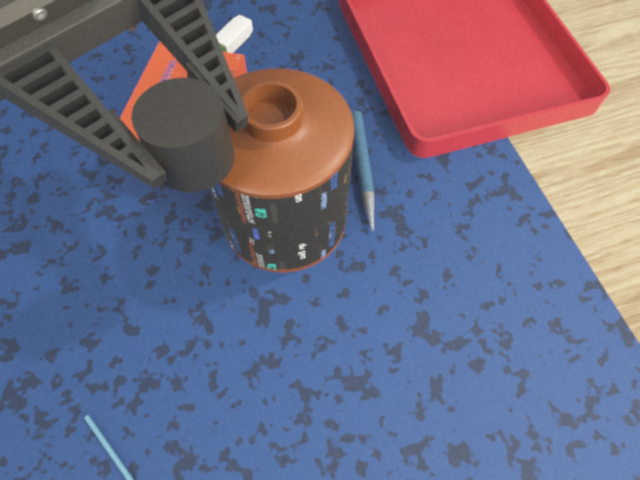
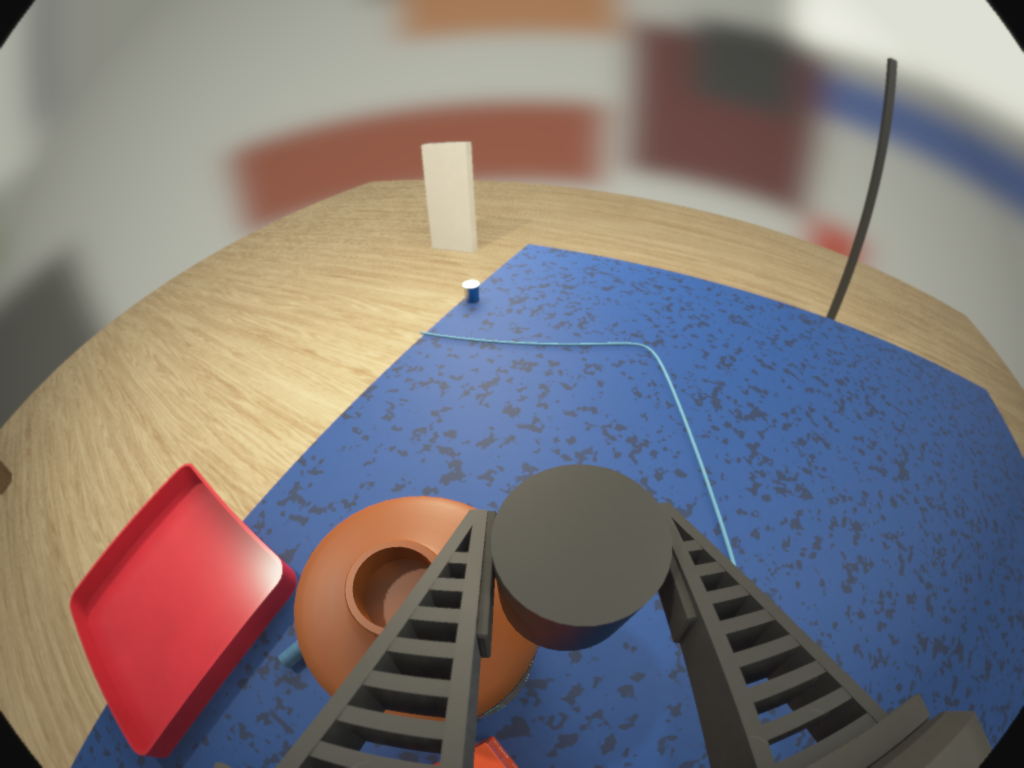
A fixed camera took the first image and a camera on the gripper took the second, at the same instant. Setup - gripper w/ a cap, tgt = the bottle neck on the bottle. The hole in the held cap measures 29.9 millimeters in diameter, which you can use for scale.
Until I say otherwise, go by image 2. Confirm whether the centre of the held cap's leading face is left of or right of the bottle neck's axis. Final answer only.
Right

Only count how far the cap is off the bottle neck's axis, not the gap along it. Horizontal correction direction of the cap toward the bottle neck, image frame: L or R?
L

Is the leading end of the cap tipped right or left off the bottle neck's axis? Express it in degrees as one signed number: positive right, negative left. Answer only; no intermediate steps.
0
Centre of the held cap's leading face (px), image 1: x=194, y=159
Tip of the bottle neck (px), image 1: x=270, y=103
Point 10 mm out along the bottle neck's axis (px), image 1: x=268, y=87
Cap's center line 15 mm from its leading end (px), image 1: x=186, y=136
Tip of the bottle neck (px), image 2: x=394, y=586
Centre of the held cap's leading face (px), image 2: x=567, y=586
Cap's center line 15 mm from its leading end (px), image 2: x=574, y=565
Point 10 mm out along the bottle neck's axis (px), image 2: x=383, y=573
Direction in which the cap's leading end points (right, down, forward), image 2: [0.02, 0.76, 0.65]
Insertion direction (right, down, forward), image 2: [0.02, 0.76, 0.65]
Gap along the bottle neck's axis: 0 mm
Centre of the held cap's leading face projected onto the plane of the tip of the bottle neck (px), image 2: x=567, y=586
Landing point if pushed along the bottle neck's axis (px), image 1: x=194, y=159

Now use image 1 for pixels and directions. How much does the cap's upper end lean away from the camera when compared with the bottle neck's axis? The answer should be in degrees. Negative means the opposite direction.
0
